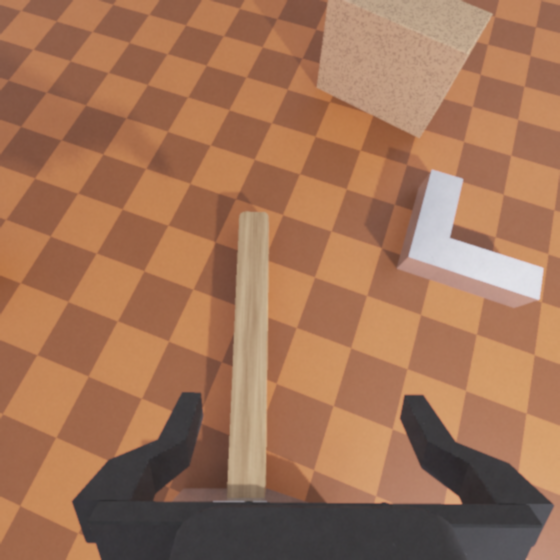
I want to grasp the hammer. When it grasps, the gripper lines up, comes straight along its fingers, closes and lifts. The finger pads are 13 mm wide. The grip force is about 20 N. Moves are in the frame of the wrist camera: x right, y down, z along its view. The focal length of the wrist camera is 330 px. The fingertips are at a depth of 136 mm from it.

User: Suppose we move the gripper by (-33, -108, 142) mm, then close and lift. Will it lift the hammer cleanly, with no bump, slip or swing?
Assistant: No.

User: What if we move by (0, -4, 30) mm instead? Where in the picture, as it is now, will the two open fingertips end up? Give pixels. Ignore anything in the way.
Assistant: (216, 374) and (379, 375)

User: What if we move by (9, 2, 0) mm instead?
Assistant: (224, 410) and (423, 412)
